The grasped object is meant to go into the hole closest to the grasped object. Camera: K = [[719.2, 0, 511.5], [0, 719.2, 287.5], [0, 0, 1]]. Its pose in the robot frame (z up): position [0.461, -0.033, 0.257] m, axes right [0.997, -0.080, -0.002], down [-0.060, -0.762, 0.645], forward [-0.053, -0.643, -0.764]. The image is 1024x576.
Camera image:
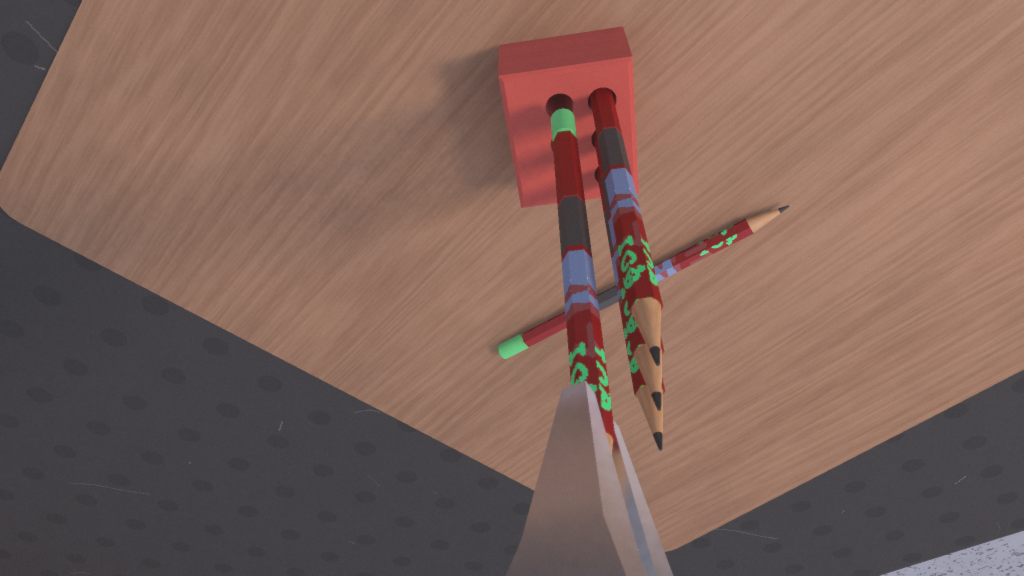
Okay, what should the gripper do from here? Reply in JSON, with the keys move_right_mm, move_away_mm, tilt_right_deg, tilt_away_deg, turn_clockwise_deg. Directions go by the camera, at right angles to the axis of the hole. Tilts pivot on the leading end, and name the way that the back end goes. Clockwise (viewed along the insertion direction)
{"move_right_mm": -0.5, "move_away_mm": 0.2, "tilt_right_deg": 0, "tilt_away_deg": -1, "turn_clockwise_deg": 0}
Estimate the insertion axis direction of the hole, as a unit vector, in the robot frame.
[0.00, 0.00, -1.00]
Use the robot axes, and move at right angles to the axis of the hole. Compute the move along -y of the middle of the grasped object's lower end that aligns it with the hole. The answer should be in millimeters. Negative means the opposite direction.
+0.3
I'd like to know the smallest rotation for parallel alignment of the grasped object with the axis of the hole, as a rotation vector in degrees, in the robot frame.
[-1, 0, 0]
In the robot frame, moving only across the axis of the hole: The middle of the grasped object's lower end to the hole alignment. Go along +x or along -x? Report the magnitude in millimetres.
0.5 mm -x
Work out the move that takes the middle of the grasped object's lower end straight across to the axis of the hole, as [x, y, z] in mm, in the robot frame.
[-0.5, -0.3, 0.0]
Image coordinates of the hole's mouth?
(559, 106)
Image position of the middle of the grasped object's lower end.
(562, 118)
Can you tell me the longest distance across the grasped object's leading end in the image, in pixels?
18
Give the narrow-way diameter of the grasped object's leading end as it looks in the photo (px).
16
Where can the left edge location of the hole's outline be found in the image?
(545, 108)
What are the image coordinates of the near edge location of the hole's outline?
(558, 93)
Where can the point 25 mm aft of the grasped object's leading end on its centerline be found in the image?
(566, 156)
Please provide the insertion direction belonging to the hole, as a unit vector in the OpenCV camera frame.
[0.00, -0.65, 0.76]
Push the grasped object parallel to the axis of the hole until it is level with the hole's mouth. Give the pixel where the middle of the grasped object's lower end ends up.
(561, 106)
